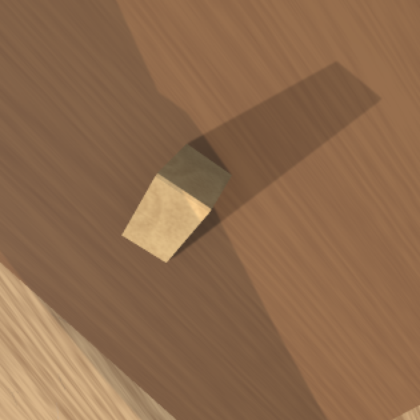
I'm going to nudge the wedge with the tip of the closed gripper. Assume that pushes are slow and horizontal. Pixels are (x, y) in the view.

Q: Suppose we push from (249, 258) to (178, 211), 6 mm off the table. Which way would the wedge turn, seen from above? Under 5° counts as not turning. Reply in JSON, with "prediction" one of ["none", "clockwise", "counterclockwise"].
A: {"prediction": "clockwise"}

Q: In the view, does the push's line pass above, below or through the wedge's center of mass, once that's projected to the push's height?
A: Below it

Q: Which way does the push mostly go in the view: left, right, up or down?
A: left
